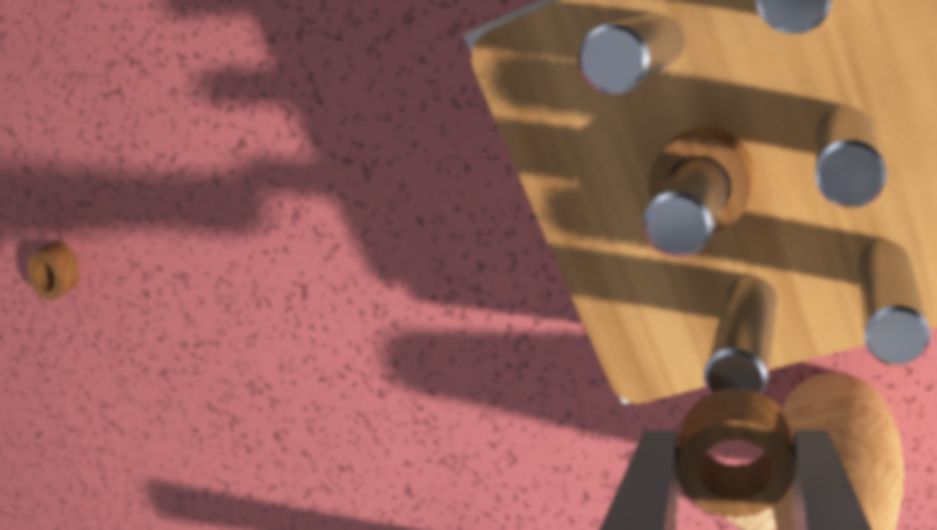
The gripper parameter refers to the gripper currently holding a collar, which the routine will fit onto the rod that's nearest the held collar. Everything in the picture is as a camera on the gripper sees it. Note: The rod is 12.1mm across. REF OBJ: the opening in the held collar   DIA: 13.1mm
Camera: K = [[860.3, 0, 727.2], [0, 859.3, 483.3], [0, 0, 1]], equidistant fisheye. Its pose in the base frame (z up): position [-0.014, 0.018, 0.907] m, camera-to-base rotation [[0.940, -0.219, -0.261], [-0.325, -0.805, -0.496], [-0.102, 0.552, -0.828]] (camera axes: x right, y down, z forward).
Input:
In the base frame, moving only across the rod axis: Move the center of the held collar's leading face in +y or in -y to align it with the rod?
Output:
+y

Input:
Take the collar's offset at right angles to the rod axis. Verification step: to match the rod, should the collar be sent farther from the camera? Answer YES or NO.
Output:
NO

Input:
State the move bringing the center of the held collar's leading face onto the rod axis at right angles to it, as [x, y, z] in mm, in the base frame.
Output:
[2.8, 9.8, 0.0]

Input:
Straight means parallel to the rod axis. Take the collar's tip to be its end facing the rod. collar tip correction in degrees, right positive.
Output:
6

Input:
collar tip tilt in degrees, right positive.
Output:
-6

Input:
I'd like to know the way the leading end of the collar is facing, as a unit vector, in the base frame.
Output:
[-0.07, 0.07, -0.99]

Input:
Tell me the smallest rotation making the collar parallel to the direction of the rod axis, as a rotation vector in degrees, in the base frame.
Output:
[-4, -4, 0]

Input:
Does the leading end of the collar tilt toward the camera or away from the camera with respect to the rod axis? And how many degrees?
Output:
Toward, 2°
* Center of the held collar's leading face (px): (735, 436)
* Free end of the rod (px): (734, 379)
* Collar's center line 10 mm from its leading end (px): (735, 467)
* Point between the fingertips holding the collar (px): (735, 456)
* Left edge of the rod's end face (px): (707, 374)
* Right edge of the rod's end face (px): (762, 384)
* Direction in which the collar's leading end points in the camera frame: [0.01, -0.59, 0.81]
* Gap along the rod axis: 4 mm
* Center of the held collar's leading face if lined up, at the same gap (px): (733, 388)
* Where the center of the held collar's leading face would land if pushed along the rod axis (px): (737, 427)
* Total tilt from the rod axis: 6°
